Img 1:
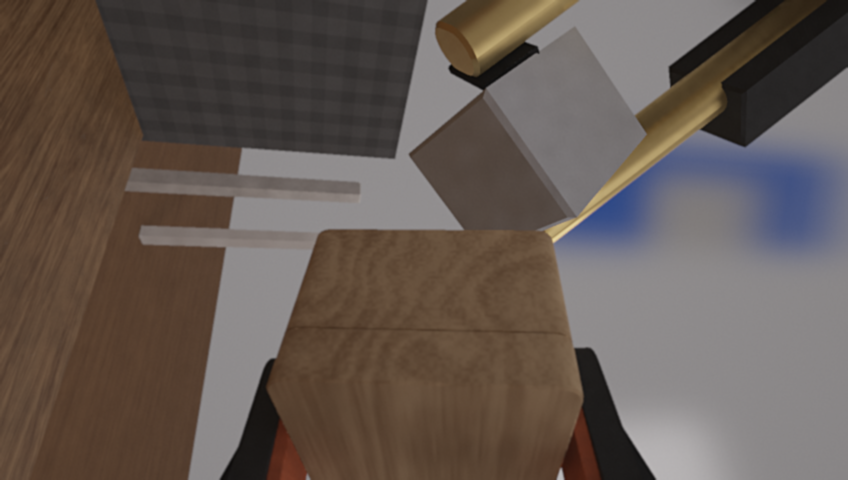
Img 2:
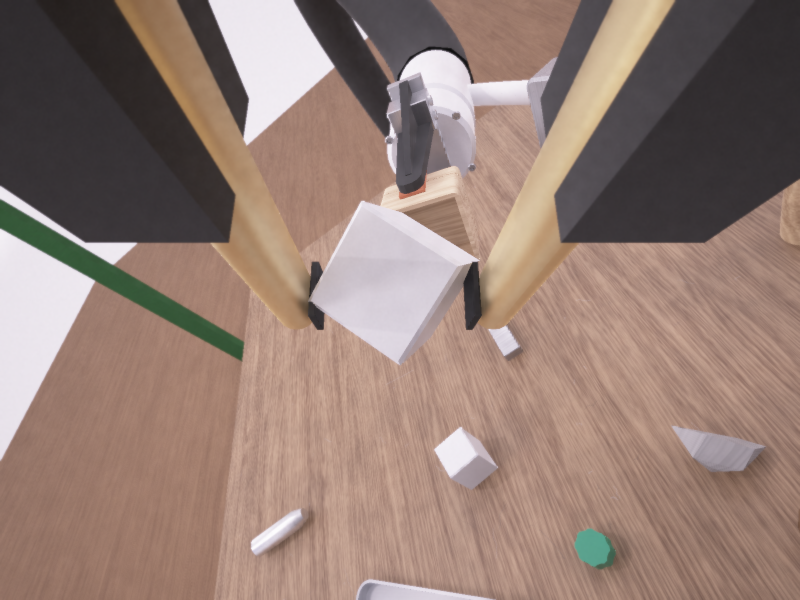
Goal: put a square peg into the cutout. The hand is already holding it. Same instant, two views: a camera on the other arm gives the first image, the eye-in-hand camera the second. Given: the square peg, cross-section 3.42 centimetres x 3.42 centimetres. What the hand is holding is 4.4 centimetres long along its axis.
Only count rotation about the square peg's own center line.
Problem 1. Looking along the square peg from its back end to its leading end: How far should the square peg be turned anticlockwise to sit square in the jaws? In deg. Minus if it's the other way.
31
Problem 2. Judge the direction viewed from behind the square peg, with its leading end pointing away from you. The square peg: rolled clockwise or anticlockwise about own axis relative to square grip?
clockwise
